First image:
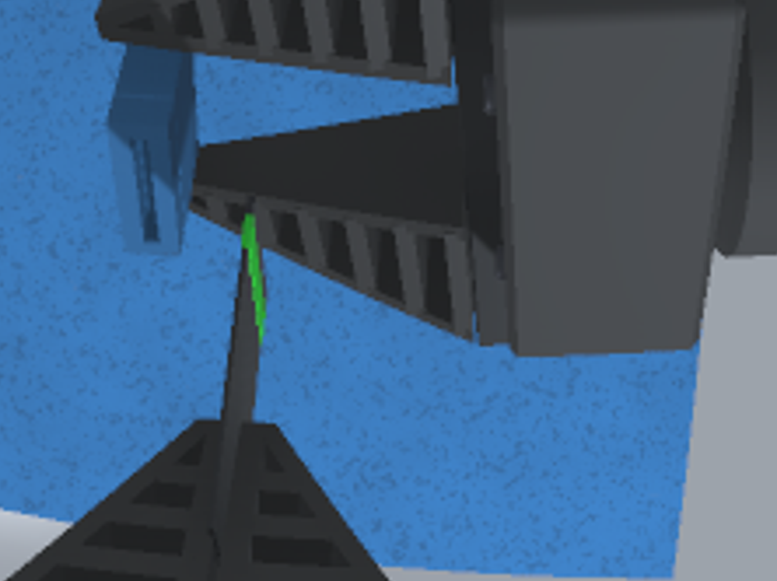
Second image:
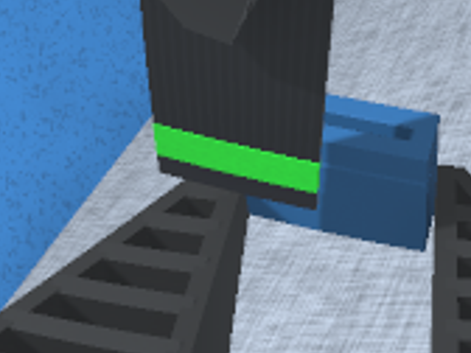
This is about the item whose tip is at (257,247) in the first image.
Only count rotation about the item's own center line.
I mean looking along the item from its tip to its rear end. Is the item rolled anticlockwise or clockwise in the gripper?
Clockwise
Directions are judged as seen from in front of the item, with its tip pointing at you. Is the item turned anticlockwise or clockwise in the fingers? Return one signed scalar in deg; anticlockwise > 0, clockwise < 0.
-4
